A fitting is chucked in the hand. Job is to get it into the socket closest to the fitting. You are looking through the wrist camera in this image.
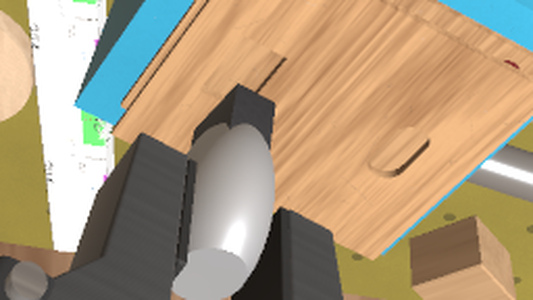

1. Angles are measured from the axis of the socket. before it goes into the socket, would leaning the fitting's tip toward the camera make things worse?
yes
